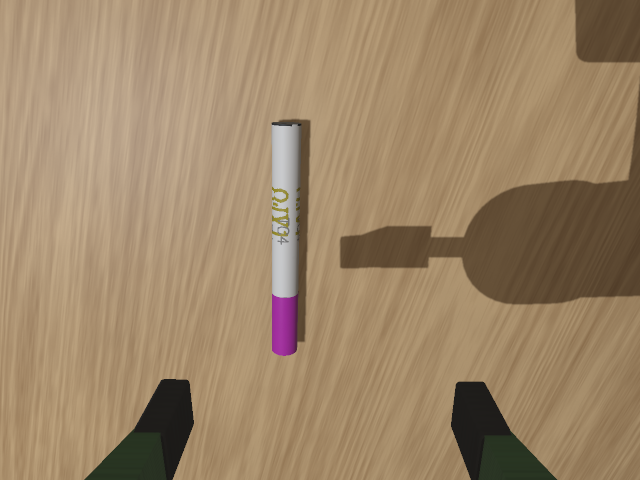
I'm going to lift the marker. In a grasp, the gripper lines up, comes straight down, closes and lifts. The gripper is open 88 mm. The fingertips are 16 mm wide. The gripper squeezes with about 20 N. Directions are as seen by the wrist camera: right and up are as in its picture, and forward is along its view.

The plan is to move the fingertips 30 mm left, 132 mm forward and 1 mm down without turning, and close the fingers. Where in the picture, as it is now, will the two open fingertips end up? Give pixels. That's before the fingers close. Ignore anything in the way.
[204, 328] and [342, 329]

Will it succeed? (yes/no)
yes

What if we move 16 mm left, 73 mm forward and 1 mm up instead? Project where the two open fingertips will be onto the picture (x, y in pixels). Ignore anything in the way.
[201, 348] and [376, 349]

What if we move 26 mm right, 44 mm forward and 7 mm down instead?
[281, 381] and [483, 383]

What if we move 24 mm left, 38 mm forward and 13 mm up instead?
[161, 340] and [369, 341]

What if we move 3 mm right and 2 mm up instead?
[201, 396] and [462, 398]

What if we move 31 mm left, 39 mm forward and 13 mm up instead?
[146, 338] and [353, 340]

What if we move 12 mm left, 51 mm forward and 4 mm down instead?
[197, 370] and [392, 372]

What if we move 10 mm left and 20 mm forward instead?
[181, 383] and [412, 385]
